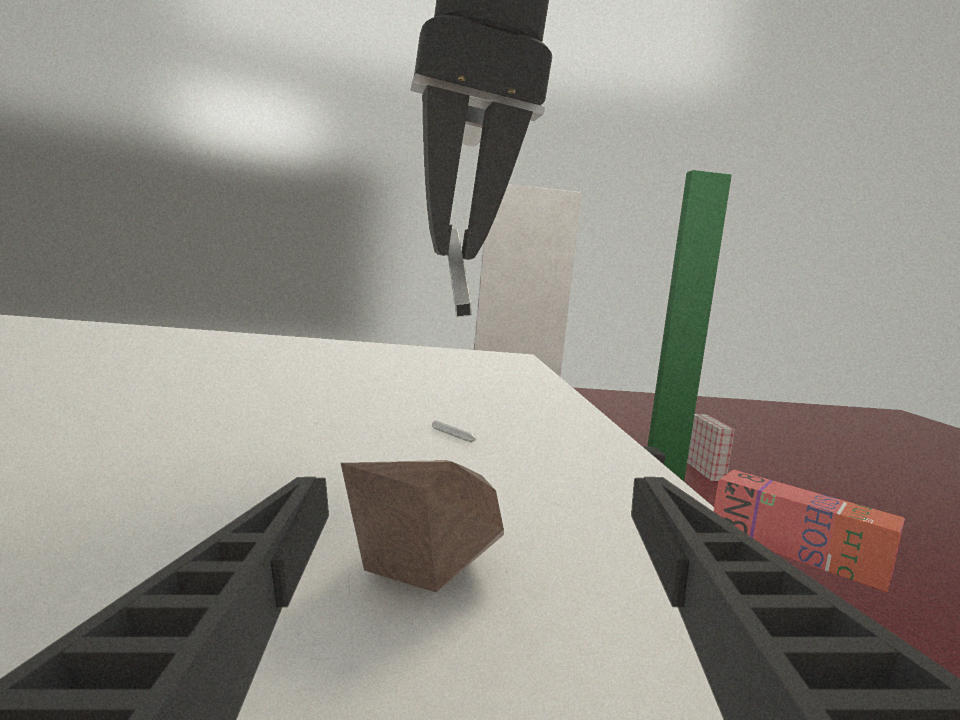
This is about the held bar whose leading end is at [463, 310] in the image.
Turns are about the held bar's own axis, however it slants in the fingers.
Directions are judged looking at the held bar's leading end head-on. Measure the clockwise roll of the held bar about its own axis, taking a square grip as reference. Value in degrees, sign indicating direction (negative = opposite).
-18

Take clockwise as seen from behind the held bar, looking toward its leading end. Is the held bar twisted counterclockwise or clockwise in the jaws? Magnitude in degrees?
Clockwise, 18°
